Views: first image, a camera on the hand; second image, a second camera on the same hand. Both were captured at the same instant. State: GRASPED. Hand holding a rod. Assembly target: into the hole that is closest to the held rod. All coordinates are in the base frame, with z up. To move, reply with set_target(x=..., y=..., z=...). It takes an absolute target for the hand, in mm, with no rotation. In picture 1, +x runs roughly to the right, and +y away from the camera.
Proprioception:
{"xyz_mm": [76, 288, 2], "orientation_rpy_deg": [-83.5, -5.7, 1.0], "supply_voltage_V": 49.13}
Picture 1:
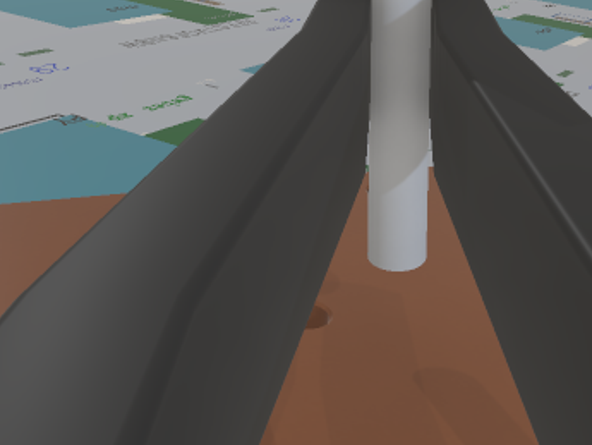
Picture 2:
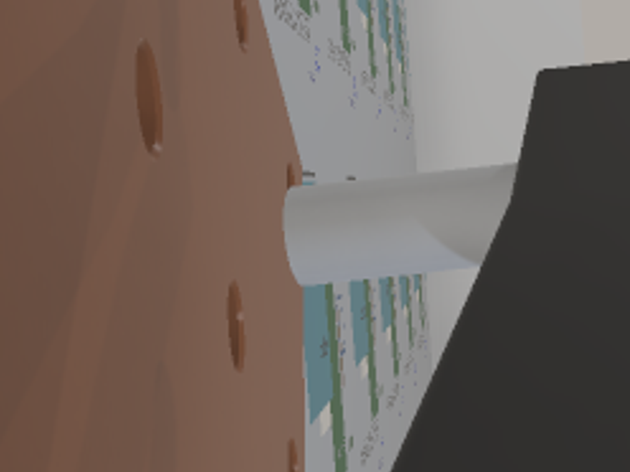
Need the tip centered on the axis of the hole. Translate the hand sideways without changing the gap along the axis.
set_target(x=63, y=288, z=2)
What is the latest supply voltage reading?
49.13 V
